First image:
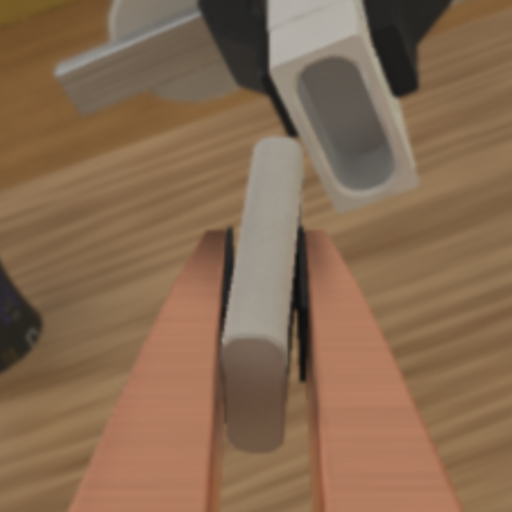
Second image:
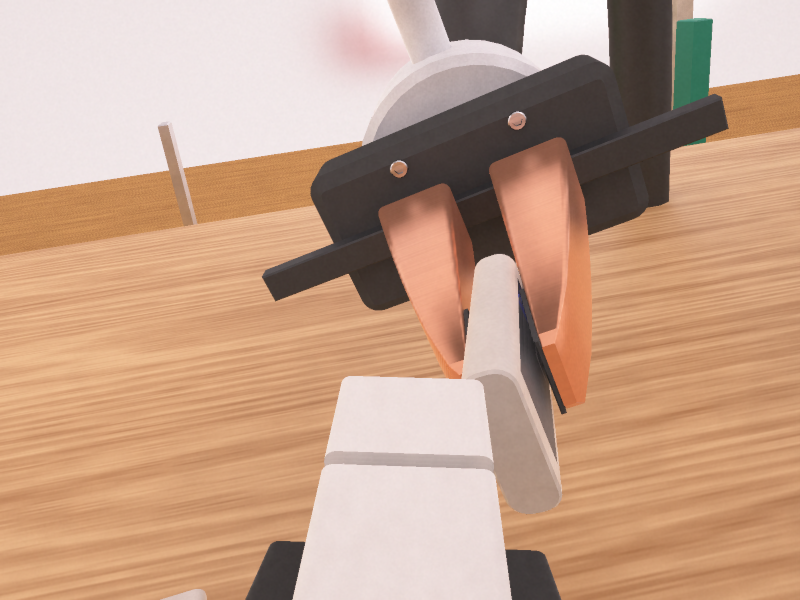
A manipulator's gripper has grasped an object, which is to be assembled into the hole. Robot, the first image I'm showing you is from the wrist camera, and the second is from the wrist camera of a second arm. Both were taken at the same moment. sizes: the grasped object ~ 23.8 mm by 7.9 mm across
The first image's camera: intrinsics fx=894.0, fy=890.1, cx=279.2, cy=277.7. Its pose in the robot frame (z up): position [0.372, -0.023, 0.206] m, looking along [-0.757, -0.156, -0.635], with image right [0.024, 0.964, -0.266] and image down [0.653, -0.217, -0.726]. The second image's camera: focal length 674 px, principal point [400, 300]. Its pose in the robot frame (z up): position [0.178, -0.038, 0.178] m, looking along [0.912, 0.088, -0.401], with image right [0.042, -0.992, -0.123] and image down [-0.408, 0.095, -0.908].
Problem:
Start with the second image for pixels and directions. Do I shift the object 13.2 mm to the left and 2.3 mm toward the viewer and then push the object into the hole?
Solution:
Not yet. Tilt the object's rear end 6° to the left, pivoting on its tip. Roll it 24° anticlockwise, as seen from its rear end. Then make that move, and guide it straight in.
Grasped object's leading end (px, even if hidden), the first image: [278, 196]
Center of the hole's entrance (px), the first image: [347, 130]
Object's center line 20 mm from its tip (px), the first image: [268, 278]
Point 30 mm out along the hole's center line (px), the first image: [364, 238]
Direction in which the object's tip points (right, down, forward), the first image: [0.07, -0.68, 0.73]
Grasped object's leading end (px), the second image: [512, 447]
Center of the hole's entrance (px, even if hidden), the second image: [410, 491]
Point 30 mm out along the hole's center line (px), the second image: [415, 364]
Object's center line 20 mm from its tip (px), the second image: [511, 371]
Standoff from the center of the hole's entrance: 10.5 mm
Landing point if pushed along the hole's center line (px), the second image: [521, 501]
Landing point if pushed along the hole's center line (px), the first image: [277, 161]
